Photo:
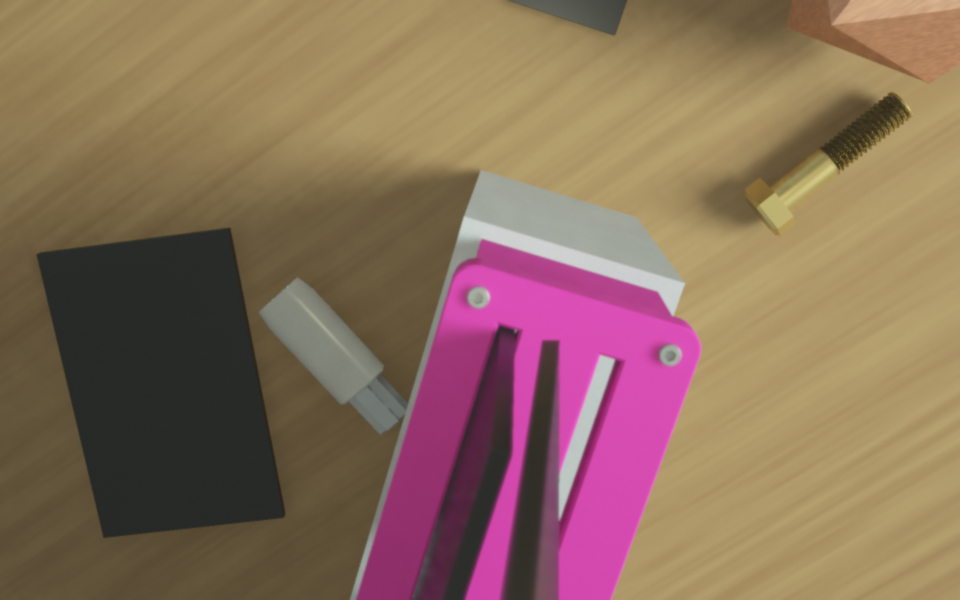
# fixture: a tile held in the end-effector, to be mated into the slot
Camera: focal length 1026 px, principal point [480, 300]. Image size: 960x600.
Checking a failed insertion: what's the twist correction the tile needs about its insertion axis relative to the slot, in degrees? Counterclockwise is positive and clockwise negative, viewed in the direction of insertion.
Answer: -17.4°
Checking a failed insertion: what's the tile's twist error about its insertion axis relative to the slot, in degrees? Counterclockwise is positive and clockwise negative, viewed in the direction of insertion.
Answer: 17.4°
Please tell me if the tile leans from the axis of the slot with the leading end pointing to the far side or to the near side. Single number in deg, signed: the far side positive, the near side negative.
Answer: 0.9
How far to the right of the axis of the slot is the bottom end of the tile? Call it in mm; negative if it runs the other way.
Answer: -1.4
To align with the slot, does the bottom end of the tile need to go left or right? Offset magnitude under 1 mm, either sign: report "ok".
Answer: right
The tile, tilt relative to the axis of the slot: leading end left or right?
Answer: right
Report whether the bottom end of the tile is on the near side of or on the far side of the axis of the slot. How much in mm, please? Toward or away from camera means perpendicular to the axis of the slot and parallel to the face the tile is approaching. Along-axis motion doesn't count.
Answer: near side, 8.4 mm
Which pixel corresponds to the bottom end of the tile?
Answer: [550, 518]
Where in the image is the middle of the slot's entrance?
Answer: [558, 512]
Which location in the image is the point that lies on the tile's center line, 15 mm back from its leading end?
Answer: [547, 560]
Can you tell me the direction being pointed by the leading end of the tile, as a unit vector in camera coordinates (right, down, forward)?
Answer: [0.10, -0.22, 0.97]
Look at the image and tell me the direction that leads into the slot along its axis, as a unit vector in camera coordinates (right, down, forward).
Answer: [0.04, -0.23, 0.97]
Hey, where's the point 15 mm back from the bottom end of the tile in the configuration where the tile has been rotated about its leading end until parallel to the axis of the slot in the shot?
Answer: [553, 561]
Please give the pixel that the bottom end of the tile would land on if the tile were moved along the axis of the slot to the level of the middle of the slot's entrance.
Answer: [547, 471]
